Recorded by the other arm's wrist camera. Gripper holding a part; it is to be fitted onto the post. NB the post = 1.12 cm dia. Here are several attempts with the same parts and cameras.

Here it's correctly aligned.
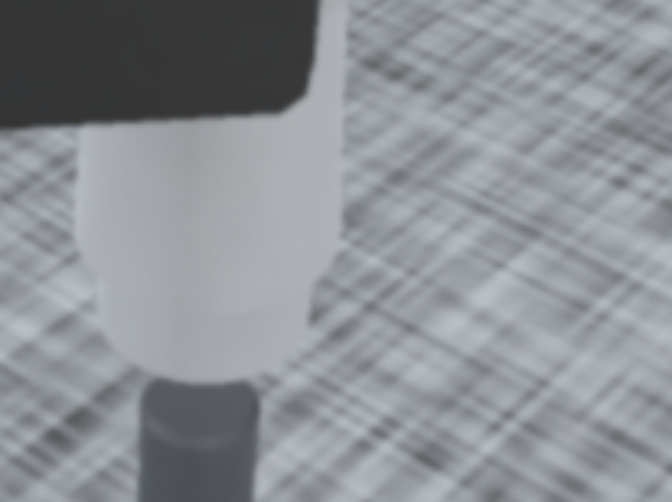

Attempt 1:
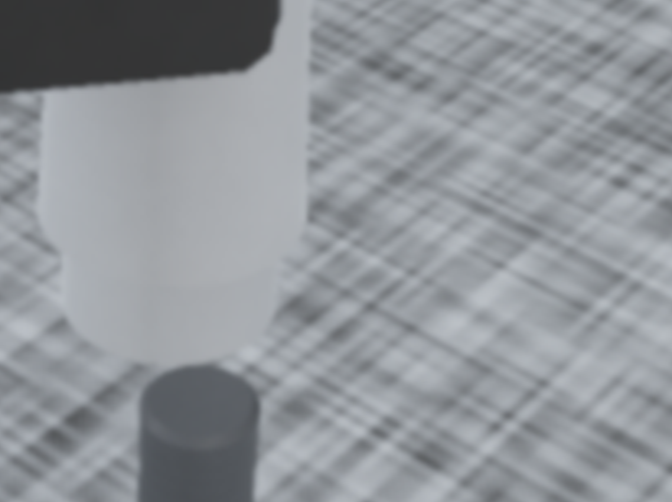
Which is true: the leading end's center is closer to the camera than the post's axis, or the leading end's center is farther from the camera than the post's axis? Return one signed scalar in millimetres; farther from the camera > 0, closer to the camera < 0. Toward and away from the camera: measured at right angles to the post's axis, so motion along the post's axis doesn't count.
-1

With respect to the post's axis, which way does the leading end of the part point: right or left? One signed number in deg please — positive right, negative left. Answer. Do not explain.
-1

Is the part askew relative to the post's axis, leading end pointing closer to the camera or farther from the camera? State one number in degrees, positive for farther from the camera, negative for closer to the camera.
-4

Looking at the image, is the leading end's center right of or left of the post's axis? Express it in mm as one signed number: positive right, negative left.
-3

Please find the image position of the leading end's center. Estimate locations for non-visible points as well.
[168, 302]

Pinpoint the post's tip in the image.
[199, 399]

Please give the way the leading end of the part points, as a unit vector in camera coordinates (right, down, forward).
[-0.02, 0.75, 0.66]

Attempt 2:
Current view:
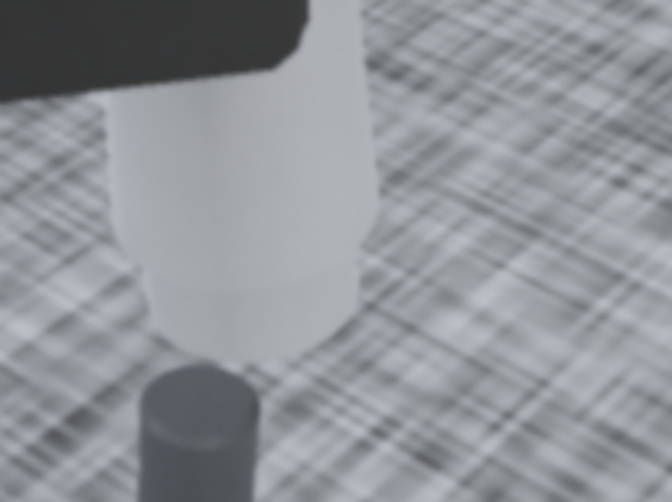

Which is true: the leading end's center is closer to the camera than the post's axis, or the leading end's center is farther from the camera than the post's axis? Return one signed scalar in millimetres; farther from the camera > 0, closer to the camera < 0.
+1

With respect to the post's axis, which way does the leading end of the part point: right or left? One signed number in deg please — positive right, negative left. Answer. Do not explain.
+7

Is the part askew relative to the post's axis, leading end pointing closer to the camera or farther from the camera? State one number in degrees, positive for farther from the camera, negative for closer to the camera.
0

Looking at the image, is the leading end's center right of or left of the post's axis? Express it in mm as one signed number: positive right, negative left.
+4

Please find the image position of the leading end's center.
[253, 294]

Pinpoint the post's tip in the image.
[199, 399]

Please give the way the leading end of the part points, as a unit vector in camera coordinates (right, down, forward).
[0.11, 0.71, 0.70]

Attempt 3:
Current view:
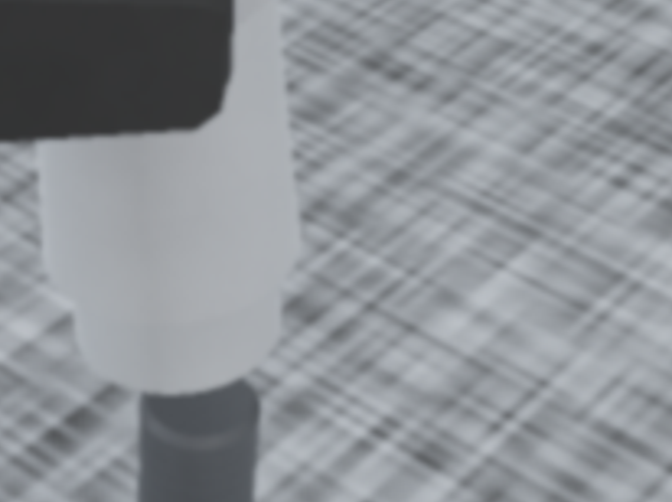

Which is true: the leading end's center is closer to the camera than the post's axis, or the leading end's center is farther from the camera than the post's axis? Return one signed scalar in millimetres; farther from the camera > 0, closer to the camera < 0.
+2

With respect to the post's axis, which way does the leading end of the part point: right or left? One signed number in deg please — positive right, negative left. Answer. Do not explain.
+5

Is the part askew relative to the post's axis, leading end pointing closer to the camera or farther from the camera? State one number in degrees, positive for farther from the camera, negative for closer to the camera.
-2

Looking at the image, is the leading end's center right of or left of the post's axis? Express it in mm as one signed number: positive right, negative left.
-2

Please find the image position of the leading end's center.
[178, 329]

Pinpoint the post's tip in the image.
[199, 399]

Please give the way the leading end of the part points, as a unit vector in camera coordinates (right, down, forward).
[0.07, 0.73, 0.68]
